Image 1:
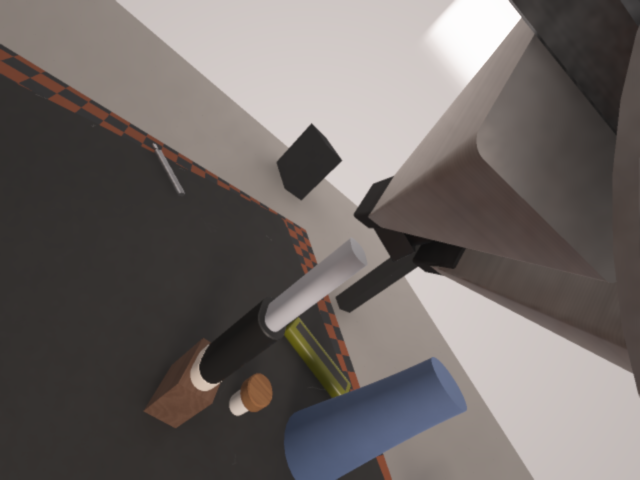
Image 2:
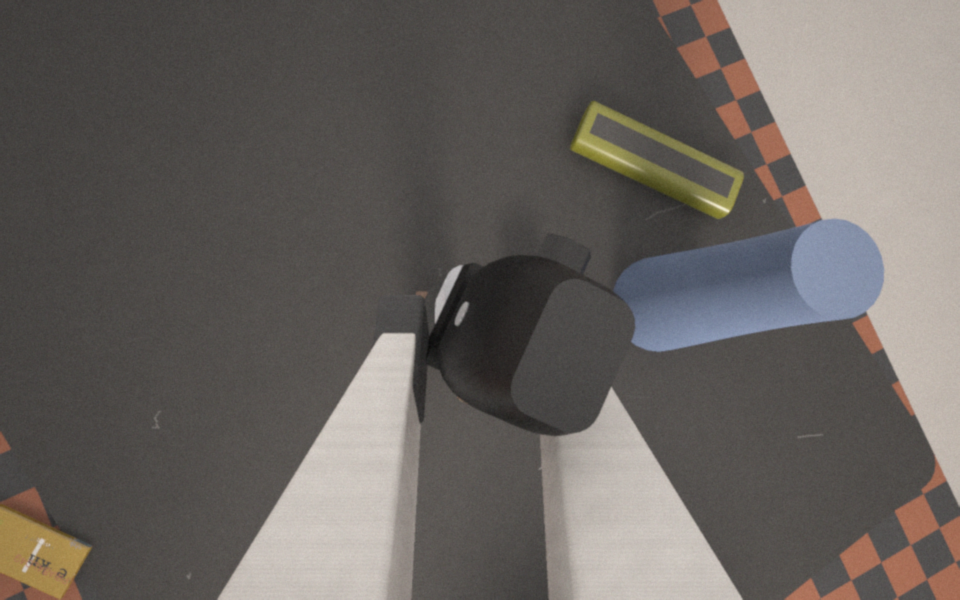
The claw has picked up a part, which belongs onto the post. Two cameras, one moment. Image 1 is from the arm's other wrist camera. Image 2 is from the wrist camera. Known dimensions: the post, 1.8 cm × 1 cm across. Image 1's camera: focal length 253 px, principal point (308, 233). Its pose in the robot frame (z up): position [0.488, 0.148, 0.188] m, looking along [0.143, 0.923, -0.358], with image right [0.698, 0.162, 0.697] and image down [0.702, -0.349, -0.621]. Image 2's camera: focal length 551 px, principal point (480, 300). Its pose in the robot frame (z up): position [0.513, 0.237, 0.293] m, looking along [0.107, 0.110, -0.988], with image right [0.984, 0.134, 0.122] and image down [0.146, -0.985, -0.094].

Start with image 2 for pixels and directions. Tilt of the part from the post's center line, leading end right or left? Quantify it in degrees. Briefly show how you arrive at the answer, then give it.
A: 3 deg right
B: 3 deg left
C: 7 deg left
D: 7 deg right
Leading end at (471, 324)
50 mm back along its center line: (560, 351)
If it were straight, that would be at (512, 304)
The difference has a component of 48.7 px right
At about 7.53 px/mm, that's 48.7 / 7.53 = 6.5 mm
Its rear end leans asin(6.5 / 50) = 7° that way, so its leading end points left
Final answer: C

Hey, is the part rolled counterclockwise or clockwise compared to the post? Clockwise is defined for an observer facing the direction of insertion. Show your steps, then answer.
Across its leading end, its midline runs from (449, 372) to (493, 277)
Matched to the post, that would run from (470, 376) to (473, 272)
So it's rolled about 24° clockwise
Final answer: clockwise

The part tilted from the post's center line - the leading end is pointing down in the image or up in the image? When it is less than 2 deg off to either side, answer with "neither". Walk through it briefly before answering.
Leading end at (471, 324)
50 mm back along its center line: (560, 351)
If it were straight, that would be at (512, 304)
The difference has a component of 46.4 px down in the image
At about 7.69 px/mm, that's 46.4 / 7.69 = 6.0 mm
Its rear end leans asin(6.0 / 50) = 7° that way, so its leading end points up in the image
Final answer: up

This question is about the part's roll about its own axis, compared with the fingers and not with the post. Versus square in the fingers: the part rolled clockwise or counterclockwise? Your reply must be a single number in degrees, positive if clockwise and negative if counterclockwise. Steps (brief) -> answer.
Across its leading end, its midline runs from (449, 372) to (493, 277)
Square in the fingers, that would run from (471, 376) to (471, 272)
So it's rolled about 26° clockwise
Final answer: 26

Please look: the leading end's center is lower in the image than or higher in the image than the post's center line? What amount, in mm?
lower, 6.2 mm

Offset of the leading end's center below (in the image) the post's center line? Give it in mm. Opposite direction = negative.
6.2
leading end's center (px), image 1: (386, 238)
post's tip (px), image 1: (358, 250)
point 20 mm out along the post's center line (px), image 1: (396, 221)
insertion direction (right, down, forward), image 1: [-0.70, 0.62, 0.36]
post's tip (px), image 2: (465, 301)
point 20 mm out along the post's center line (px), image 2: (474, 292)
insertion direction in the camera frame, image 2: [-0.12, 0.09, 0.99]
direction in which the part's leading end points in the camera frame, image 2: [-0.25, -0.03, 0.97]
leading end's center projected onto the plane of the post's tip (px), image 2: (465, 327)
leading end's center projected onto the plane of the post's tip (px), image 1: (360, 258)
